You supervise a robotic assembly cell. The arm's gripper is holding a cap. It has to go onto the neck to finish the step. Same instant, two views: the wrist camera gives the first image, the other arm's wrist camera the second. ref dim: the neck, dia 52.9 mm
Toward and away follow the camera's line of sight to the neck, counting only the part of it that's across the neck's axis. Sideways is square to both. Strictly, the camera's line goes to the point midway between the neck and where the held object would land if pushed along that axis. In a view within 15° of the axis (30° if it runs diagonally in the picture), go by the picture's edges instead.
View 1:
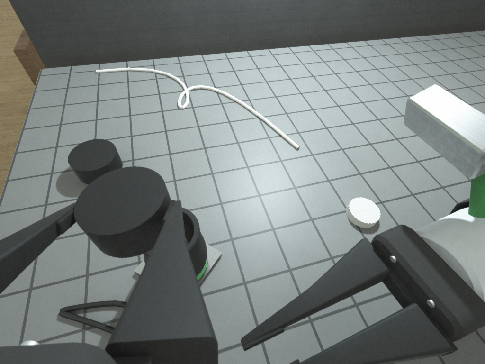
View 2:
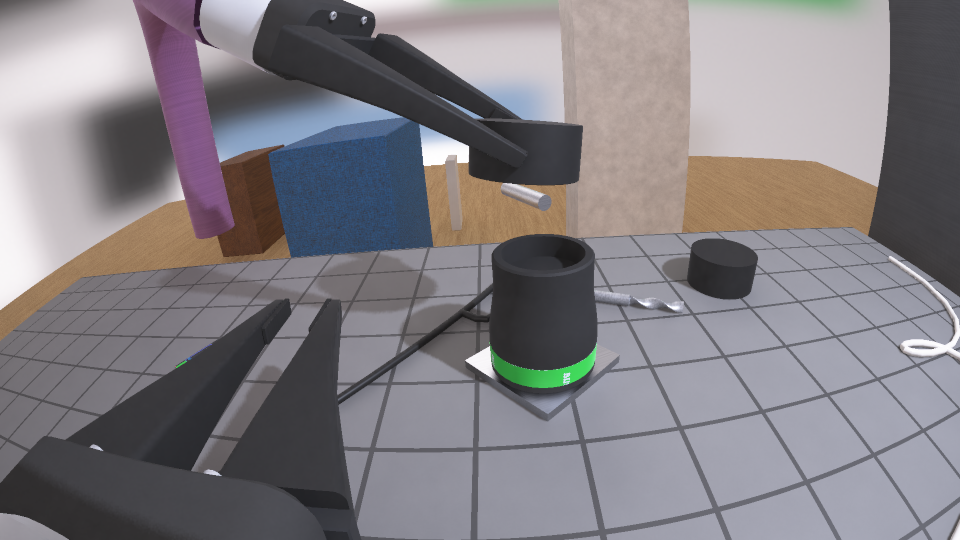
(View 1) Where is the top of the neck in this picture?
[168, 230]
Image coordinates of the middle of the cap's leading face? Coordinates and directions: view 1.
[135, 221]
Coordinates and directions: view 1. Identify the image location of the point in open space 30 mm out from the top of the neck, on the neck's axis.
[162, 212]
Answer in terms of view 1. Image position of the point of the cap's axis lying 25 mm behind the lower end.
[123, 199]
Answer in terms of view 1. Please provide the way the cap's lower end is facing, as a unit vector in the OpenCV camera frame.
[0.04, 0.68, 0.73]
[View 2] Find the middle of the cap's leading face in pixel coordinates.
[523, 175]
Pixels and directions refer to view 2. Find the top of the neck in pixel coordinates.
[543, 251]
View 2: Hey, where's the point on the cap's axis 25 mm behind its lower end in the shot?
[526, 127]
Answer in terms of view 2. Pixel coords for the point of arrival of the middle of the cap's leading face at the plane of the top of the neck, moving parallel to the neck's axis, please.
[526, 238]
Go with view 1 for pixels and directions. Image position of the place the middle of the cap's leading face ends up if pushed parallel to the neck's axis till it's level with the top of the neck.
[146, 243]
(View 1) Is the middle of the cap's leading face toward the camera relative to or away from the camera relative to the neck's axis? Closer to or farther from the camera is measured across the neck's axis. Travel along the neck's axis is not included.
Toward
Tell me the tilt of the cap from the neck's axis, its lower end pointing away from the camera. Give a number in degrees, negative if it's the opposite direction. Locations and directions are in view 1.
-7
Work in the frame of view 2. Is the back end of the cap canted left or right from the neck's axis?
Right
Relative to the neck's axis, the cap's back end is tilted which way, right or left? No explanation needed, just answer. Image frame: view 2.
Right
